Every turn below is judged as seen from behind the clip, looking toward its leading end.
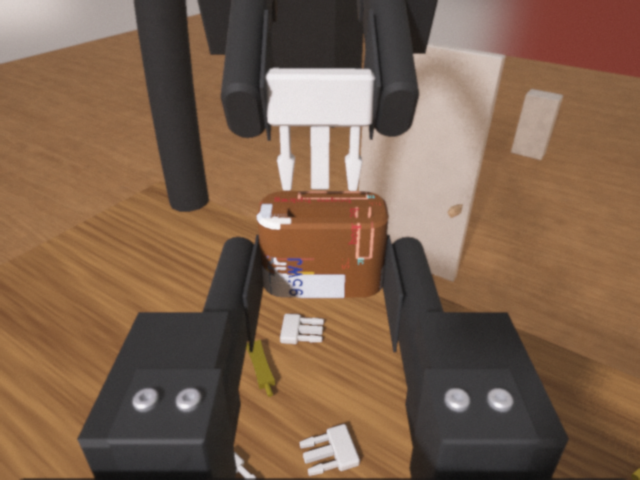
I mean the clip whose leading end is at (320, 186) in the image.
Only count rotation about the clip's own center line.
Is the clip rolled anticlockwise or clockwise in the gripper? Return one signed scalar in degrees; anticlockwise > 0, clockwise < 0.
-2
